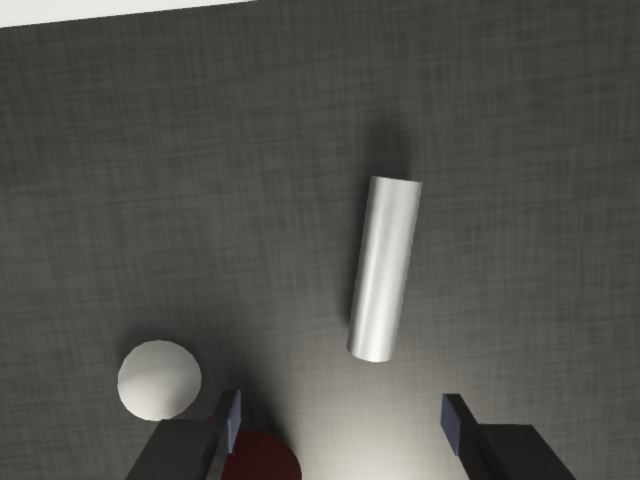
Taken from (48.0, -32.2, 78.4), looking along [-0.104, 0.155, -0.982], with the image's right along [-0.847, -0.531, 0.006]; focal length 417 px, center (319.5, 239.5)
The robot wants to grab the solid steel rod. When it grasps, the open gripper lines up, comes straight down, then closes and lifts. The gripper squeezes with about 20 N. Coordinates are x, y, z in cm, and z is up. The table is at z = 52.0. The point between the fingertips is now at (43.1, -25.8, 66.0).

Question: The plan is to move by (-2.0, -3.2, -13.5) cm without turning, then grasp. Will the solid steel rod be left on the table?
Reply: No
